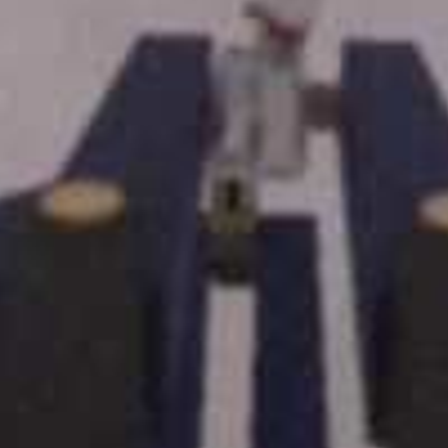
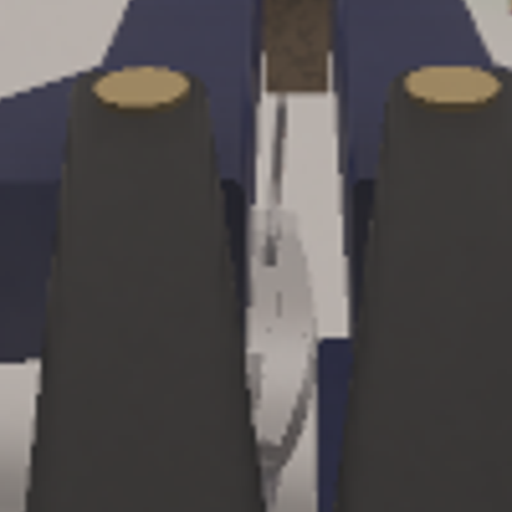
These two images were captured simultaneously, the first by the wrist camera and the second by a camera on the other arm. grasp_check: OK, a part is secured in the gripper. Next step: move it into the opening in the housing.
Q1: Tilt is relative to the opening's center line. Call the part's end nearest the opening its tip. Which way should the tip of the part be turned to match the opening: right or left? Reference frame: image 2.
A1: Left

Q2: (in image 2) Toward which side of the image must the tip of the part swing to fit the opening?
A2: Left

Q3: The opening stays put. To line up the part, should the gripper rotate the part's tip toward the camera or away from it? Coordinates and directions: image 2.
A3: Rotate the tip 3° toward the camera.

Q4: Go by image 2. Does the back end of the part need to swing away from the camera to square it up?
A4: Yes

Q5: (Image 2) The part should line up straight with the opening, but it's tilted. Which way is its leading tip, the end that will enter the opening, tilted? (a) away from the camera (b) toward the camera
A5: a

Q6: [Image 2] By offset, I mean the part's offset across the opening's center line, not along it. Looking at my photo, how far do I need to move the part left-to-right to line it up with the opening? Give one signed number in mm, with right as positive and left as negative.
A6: +1 mm
